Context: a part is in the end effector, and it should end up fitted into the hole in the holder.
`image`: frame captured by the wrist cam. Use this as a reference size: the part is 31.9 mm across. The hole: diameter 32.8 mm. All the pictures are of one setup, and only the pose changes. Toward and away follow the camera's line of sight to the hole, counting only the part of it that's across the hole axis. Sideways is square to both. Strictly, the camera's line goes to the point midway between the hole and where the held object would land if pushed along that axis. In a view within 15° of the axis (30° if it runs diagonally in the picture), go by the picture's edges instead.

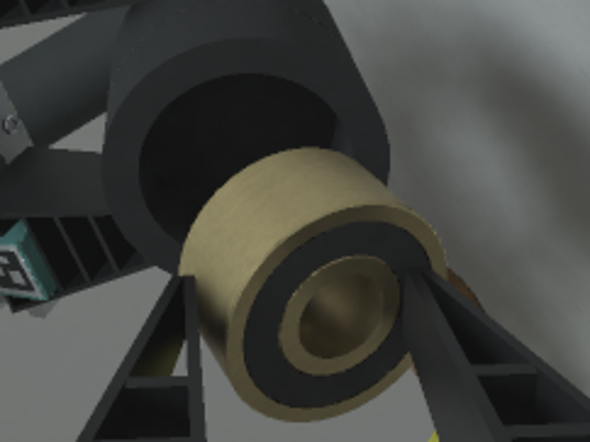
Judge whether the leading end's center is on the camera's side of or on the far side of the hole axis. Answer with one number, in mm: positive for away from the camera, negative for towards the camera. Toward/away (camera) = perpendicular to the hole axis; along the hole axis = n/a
4.5
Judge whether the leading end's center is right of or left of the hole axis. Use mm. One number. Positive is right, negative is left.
3.5

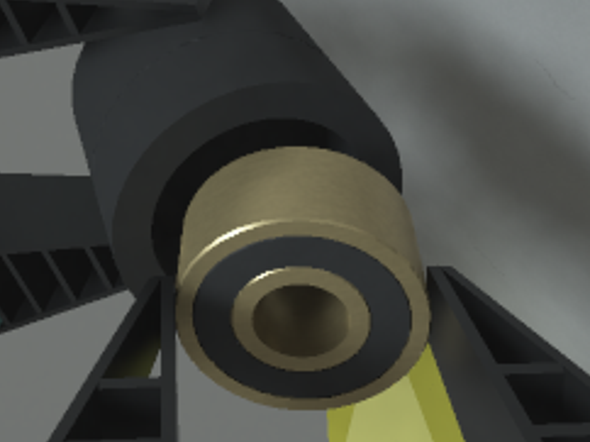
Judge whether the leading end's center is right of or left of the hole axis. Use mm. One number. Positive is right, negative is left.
2.6

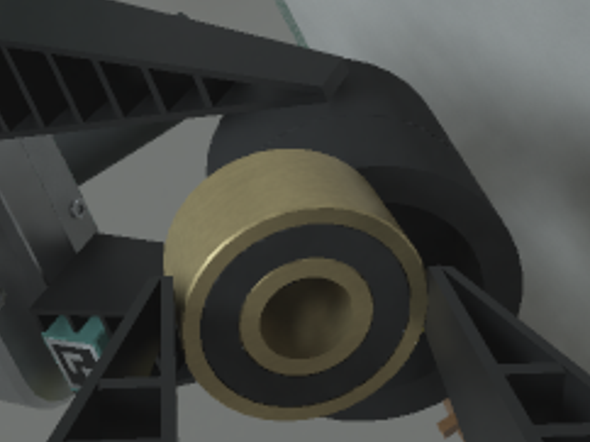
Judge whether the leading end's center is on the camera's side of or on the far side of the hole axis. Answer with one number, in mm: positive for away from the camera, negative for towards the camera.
-13.9
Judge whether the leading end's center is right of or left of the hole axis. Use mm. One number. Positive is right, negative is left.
-11.0

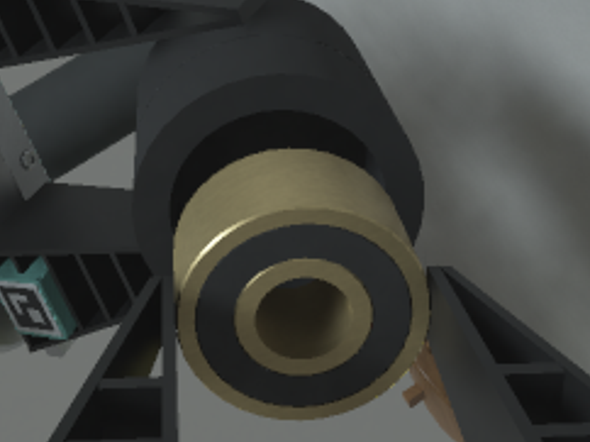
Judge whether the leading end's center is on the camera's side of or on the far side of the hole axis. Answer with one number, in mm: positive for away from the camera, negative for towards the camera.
0.0
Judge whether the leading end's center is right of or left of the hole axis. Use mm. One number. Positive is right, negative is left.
0.0
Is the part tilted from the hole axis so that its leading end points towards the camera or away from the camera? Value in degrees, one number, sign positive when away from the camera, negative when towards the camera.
0
